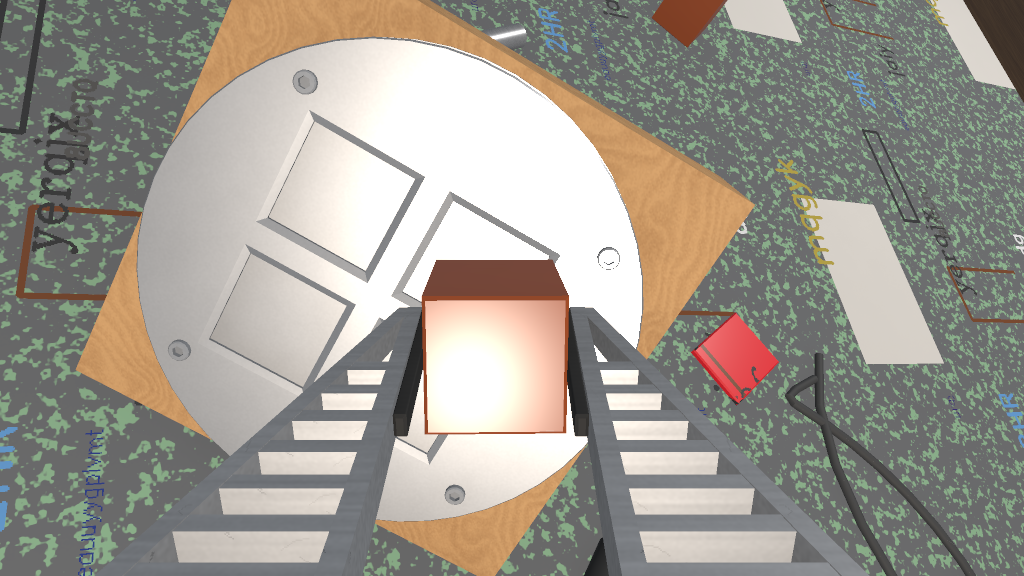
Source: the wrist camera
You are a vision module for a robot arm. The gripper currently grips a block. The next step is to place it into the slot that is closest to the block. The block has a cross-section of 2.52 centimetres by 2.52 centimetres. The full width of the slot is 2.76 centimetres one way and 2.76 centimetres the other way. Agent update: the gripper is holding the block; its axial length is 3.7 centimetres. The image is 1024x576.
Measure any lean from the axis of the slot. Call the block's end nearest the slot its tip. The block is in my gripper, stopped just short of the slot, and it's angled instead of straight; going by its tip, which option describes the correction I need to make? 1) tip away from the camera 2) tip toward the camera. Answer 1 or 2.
2
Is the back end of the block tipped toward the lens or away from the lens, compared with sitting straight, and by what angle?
Toward the lens, 7°
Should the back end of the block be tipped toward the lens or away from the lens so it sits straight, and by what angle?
Away from the lens, 7°
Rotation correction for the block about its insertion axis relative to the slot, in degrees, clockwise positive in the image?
+30
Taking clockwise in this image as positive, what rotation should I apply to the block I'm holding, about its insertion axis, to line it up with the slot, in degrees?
+30°
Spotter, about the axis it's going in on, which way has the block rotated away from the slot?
Counterclockwise
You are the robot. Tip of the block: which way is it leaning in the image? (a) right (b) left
b
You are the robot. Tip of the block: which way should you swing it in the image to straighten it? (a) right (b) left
a
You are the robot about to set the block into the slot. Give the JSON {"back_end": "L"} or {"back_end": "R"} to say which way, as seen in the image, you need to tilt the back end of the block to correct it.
{"back_end": "L"}
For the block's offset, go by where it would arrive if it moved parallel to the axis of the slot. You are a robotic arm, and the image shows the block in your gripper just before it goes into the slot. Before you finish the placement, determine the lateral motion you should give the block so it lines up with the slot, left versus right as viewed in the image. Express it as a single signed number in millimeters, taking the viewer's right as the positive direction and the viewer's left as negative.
-7 mm
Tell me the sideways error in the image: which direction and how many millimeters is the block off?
Right, 7 mm
